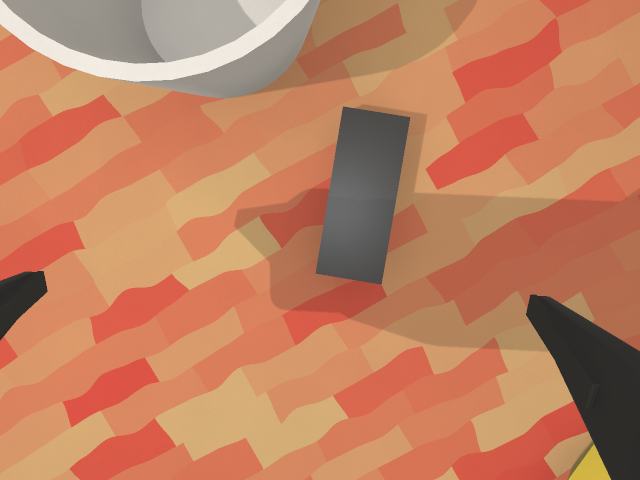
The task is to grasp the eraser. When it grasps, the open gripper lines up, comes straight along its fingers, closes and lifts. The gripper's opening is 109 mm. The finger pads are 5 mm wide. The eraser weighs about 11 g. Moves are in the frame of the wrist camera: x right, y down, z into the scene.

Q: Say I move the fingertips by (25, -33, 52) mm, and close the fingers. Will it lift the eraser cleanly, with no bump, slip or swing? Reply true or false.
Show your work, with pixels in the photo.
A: Open fingertips: (206, 169) and (538, 183)
Their height above the table: 9 mm
Way in: clear.
The fingers overlap it by 4 mm from their tips.
Width at the pads: 22 mm
Once gripped, the pads press on it about 5° from head-on.
Weight: about 11 g
Center of mass: (361, 196)
The pads can hold that.
Answer: true

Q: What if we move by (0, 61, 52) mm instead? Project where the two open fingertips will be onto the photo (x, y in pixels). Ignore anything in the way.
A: (131, 454) and (462, 472)

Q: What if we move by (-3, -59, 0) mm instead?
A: (33, 23) and (514, 41)

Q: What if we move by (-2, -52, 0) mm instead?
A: (36, 53) and (516, 71)
